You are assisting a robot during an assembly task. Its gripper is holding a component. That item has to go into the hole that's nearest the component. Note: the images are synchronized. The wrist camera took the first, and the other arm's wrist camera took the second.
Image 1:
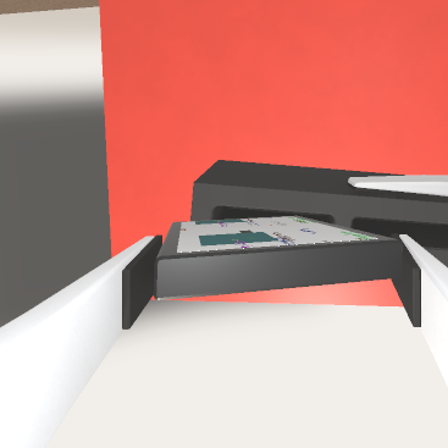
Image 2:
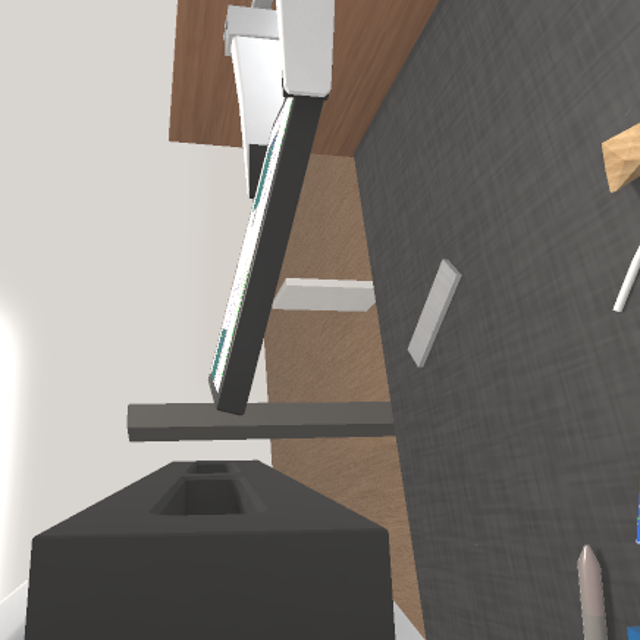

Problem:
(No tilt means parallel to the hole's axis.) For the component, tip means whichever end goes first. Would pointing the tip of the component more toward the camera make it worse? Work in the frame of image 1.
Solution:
No

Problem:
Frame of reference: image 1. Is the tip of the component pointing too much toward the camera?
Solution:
No

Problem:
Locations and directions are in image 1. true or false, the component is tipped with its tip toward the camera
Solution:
false

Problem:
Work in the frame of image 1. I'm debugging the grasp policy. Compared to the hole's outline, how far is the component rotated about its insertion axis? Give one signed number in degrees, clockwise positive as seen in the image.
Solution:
-4.9°

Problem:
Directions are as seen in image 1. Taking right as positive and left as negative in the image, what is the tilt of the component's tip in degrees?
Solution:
-9.6°

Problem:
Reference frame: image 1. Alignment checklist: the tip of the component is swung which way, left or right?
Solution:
left

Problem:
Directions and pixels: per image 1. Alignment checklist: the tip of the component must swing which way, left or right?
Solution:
right

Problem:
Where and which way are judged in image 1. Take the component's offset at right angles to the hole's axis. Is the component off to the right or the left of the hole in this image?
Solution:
The left

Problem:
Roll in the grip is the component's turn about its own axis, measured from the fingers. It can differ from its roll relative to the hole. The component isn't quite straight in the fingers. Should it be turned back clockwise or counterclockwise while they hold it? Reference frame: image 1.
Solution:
It should be turned back clockwise, 1.7 degrees.

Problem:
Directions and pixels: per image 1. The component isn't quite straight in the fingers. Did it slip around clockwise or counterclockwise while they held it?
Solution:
It slipped around counterclockwise, 1.7 degrees.

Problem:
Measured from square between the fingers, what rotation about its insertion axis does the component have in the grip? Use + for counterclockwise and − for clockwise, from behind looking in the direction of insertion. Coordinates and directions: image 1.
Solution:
1.7°
